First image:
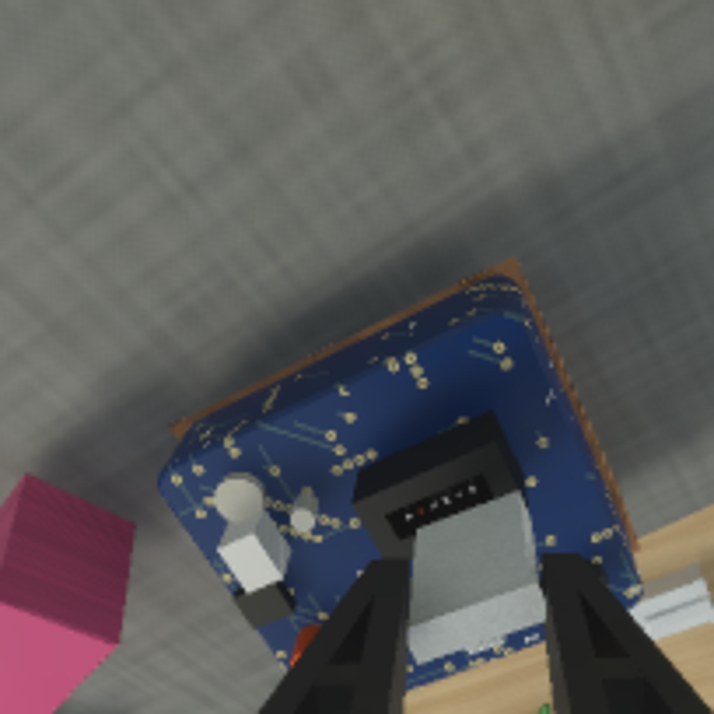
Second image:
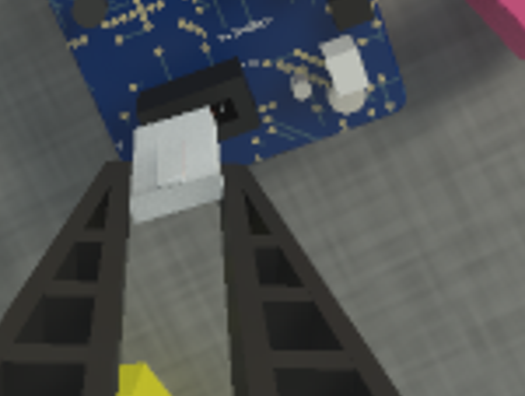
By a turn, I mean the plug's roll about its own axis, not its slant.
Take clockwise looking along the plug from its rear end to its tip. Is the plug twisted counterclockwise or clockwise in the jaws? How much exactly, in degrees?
Counterclockwise, 20.7°
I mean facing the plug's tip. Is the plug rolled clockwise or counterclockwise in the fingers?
Clockwise
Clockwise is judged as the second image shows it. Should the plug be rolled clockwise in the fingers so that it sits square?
Yes
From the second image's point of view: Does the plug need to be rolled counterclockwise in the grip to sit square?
No
